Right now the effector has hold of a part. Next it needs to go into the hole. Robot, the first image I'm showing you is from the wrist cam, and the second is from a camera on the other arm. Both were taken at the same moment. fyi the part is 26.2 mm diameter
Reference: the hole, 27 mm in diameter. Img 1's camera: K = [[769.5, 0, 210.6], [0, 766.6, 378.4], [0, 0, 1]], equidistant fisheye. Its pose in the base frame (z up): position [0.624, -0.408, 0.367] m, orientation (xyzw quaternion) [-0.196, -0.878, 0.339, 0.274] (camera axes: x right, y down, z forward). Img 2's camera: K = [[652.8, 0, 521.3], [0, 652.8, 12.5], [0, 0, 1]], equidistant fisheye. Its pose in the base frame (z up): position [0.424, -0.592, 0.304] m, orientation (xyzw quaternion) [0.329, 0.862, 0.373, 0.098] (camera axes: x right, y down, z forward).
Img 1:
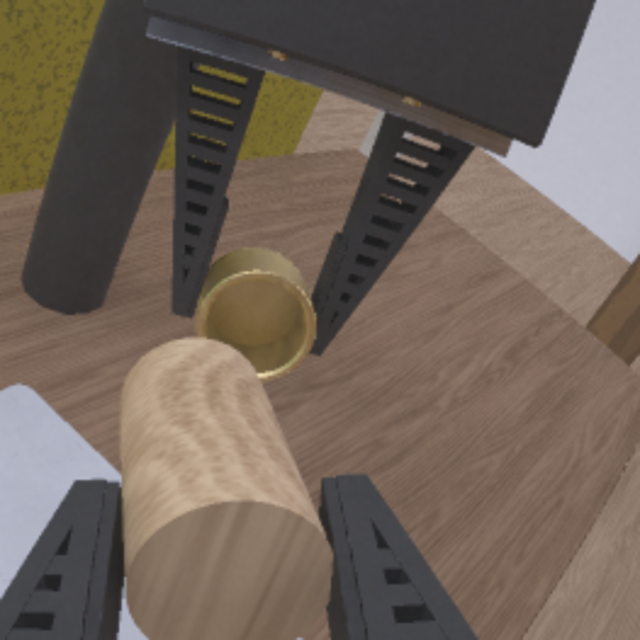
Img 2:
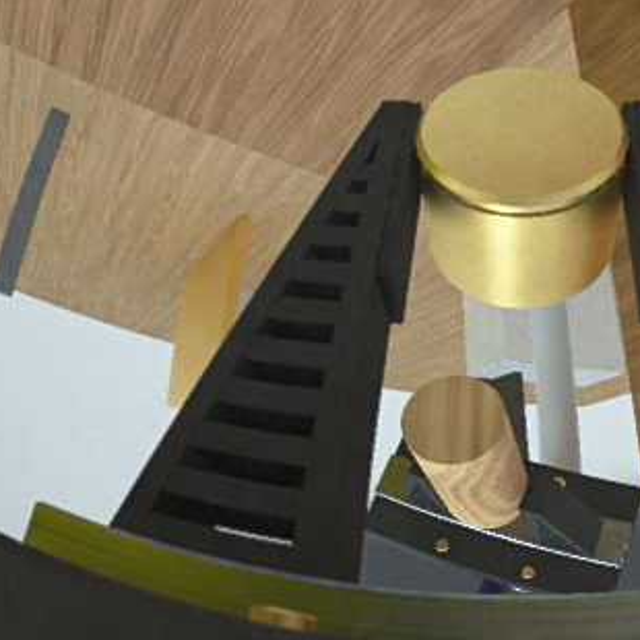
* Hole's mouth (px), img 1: (256, 328)
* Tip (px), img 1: (192, 405)
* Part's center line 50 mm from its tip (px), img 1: (230, 578)
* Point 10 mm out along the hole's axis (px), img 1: (258, 342)
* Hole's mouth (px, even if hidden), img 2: (522, 234)
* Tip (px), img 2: (452, 418)
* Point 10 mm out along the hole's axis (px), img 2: (522, 269)
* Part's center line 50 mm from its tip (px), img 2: (485, 488)
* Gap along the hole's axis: 66 mm
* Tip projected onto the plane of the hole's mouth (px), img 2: (421, 258)
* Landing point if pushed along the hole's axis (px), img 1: (201, 290)
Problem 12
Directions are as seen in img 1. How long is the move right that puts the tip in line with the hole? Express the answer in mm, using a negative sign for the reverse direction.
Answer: 14
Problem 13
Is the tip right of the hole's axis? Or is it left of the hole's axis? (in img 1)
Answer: Left
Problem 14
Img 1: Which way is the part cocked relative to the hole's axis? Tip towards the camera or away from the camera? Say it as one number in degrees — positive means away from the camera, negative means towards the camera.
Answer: 1
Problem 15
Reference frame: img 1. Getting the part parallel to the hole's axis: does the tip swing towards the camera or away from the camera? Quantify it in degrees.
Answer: Towards, 1°
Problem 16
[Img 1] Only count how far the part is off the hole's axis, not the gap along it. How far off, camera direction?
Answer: 11 mm too close to the camera.
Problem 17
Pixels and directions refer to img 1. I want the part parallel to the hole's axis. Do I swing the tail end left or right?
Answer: Left
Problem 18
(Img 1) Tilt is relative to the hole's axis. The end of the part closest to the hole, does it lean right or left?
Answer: It leans left.
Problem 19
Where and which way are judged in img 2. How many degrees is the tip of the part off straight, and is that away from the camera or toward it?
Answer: 4°, away from the camera
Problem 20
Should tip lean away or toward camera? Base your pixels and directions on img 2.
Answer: toward
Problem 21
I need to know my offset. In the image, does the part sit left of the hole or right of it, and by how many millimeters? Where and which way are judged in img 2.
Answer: Left of it, 18 mm
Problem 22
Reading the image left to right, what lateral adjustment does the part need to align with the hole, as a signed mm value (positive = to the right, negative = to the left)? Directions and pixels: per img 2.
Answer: +18 mm
